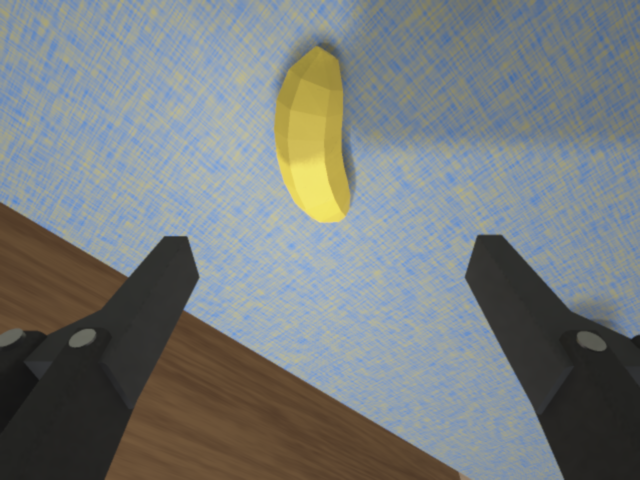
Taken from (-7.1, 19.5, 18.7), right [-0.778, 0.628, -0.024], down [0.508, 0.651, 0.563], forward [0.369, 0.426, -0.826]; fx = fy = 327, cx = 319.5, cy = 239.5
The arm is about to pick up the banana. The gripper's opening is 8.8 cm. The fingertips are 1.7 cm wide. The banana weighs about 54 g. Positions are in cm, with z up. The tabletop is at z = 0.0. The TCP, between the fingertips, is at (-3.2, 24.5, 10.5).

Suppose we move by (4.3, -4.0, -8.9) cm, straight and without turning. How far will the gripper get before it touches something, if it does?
About 8.9 cm

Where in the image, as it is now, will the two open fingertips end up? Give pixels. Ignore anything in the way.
(141, 151) and (302, 149)
